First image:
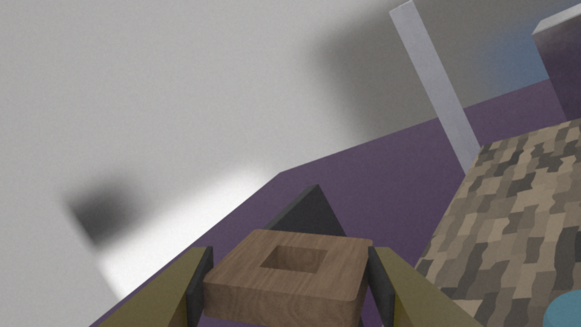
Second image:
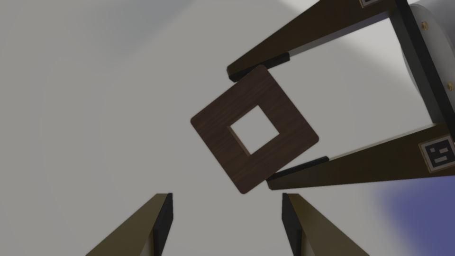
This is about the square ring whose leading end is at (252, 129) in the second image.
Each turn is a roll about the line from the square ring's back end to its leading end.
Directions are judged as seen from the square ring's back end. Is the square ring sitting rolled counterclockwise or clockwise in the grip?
Clockwise
